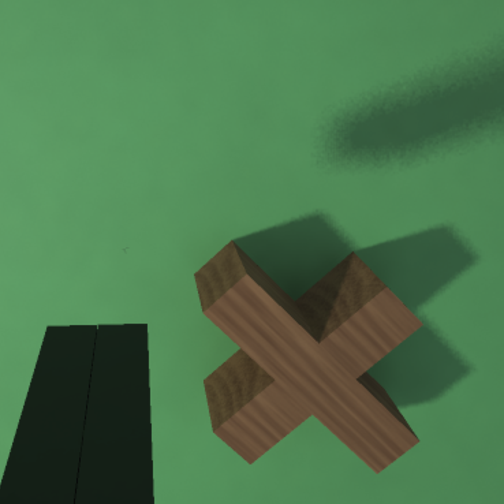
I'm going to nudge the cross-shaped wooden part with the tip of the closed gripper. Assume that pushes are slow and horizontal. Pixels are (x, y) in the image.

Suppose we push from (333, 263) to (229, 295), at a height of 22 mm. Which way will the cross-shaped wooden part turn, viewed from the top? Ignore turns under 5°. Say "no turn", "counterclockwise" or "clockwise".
counterclockwise
